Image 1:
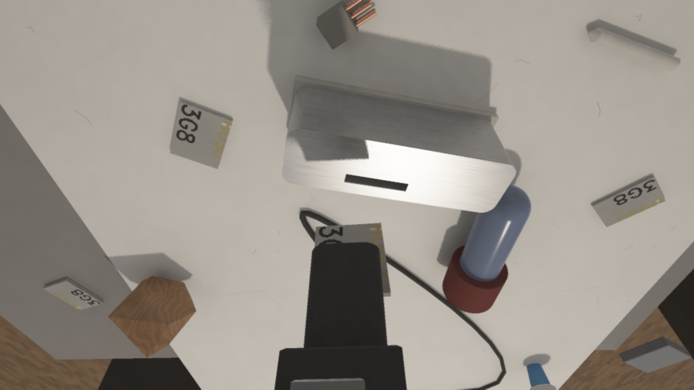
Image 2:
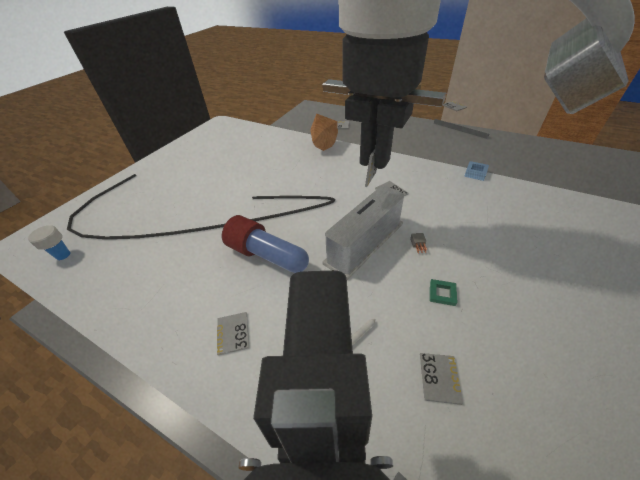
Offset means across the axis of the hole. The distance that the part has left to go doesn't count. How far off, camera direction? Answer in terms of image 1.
2 mm too far from the camera.

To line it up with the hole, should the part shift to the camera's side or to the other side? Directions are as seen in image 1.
the camera's side

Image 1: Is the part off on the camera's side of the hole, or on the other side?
the other side

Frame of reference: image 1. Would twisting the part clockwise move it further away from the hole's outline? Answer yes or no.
No

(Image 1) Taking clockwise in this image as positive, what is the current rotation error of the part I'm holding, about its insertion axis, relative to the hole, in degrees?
-15°

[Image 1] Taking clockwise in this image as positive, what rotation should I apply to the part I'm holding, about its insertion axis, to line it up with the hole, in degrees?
+15°

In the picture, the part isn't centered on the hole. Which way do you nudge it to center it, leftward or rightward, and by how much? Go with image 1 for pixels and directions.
Rightward, 12 mm

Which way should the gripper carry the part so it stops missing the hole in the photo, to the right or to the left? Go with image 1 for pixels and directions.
It should carry it to the right.

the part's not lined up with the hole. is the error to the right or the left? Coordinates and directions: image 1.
to the left

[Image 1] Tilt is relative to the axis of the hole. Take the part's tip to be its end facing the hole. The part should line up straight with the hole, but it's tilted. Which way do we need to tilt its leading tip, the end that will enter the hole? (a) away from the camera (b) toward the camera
b

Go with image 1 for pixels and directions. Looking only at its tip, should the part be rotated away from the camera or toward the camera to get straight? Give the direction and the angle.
Toward the camera, 5°
